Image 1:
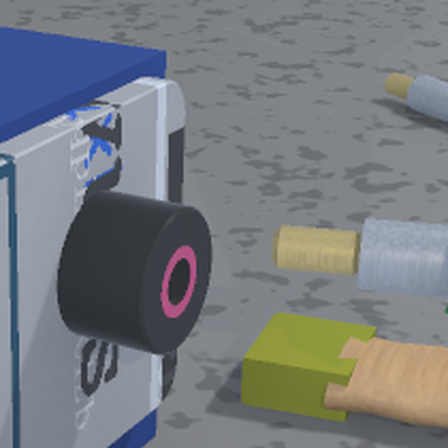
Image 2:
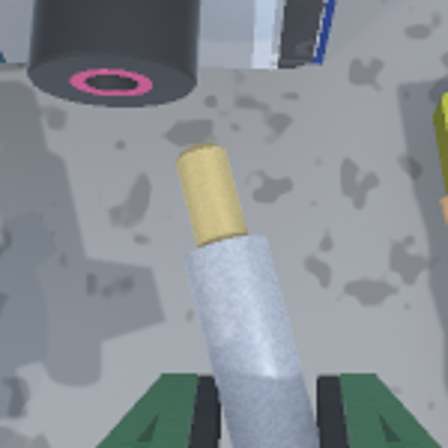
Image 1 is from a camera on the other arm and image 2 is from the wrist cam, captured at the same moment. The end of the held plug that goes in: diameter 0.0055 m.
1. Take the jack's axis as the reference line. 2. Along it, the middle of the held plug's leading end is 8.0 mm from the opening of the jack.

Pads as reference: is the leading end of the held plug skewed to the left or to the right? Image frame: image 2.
Left
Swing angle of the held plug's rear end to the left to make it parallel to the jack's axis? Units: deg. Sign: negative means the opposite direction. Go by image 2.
16
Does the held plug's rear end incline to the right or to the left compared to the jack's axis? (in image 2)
Right
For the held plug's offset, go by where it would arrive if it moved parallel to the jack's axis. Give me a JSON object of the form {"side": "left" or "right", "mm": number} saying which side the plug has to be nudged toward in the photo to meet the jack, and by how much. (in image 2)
{"side": "left", "mm": 9.8}
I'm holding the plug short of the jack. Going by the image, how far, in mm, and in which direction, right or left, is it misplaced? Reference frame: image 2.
9.8 mm, right
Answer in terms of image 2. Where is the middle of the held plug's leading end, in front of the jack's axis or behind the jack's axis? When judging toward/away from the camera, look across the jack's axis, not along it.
In front
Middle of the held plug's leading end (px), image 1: [273, 246]
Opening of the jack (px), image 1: [179, 282]
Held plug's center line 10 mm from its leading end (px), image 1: [354, 253]
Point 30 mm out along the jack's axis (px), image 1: [409, 334]
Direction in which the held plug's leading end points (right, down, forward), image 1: [-0.97, -0.11, 0.24]
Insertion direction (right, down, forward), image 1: [-0.85, -0.24, 0.47]
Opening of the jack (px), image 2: [111, 83]
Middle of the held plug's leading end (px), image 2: [198, 149]
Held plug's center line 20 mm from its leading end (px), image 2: [246, 332]
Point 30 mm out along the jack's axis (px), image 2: [95, 356]
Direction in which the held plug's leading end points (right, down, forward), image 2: [-0.26, -0.94, 0.23]
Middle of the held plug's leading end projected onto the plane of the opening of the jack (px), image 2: [201, 76]
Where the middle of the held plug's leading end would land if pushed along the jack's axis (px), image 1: [216, 234]
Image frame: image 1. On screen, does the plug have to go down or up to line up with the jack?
Down
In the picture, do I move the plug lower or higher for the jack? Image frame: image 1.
Move it lower in the picture.
